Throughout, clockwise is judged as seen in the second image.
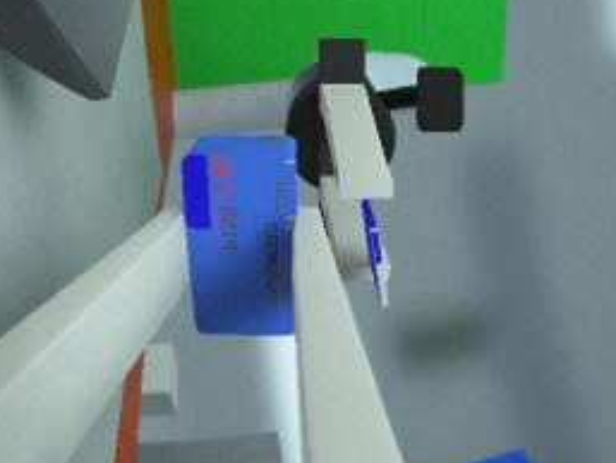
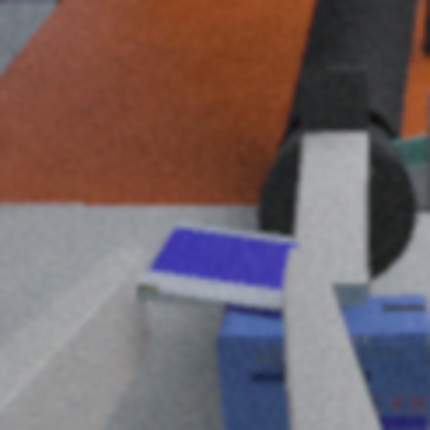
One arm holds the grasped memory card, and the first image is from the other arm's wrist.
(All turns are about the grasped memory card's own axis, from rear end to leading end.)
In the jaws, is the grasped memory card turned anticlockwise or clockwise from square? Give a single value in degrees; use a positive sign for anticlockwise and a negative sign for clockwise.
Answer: -9
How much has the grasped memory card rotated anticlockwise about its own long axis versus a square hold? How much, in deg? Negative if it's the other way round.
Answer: -9
